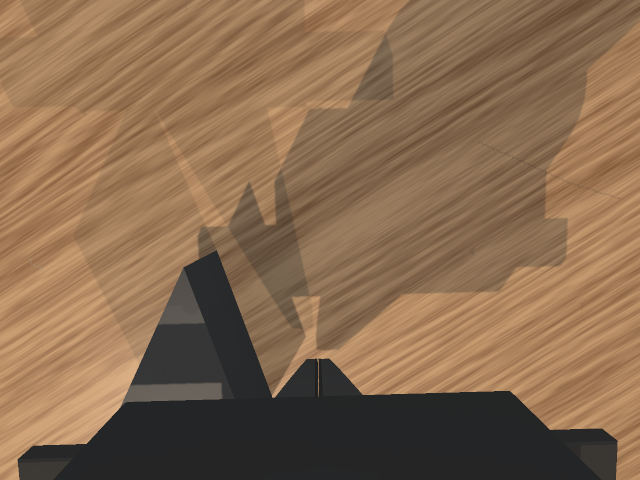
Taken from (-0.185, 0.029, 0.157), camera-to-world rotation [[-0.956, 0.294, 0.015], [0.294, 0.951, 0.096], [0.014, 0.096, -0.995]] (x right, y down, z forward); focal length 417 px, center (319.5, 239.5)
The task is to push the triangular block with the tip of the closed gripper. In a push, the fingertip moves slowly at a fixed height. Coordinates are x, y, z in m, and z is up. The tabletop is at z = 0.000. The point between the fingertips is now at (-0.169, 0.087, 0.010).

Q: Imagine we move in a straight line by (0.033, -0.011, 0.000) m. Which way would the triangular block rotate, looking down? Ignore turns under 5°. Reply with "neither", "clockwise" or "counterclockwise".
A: clockwise

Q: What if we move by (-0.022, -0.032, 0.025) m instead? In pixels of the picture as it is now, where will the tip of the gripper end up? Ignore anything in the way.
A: (359, 279)

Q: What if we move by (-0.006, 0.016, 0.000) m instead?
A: (347, 403)

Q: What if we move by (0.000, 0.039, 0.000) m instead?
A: (349, 463)
